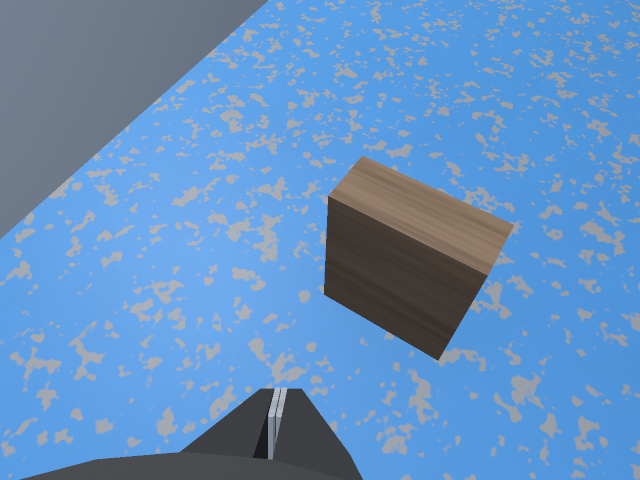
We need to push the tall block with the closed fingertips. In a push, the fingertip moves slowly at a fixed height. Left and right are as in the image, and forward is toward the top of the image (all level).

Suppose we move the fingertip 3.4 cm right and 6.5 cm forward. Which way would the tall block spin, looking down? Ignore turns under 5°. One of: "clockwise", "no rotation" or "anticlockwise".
clockwise
